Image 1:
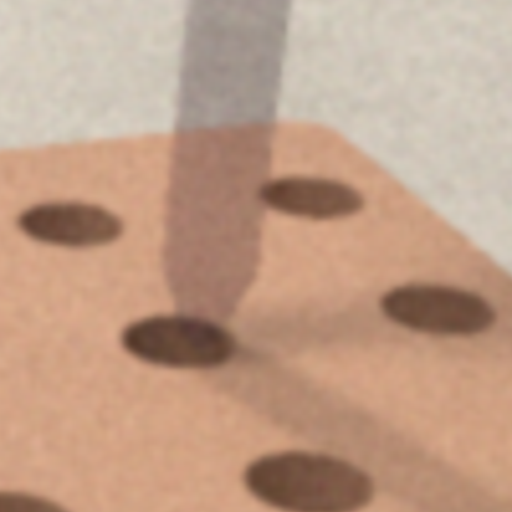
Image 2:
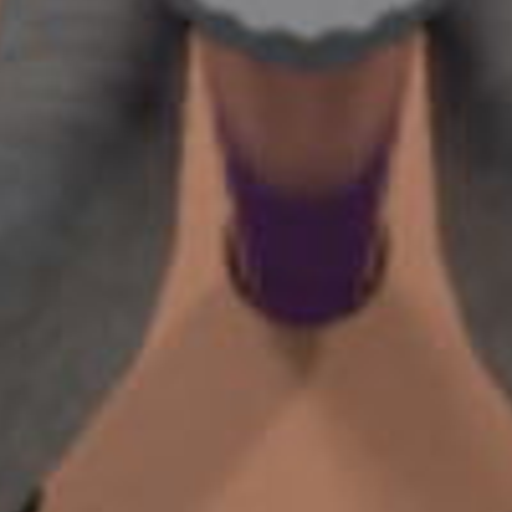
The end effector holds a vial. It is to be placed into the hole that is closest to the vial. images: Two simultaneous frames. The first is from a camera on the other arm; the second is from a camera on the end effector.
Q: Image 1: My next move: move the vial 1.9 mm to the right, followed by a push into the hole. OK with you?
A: Not yet. That move goes the wrong way. Move the vial 1.9 mm to the left. Then push it straight in.
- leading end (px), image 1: [199, 343]
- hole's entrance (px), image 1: [179, 342]
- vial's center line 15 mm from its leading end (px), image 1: [216, 192]
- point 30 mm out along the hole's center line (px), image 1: [211, 29]
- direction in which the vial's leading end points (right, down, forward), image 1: [-0.02, 0.86, 0.50]
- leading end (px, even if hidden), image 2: [307, 273]
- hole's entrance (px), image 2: [306, 243]
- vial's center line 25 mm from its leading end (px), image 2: [307, 217]
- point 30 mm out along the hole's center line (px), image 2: [308, 167]
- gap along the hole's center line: 0.2 mm
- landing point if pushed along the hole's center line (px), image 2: [307, 273]
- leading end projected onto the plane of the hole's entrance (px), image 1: [199, 344]
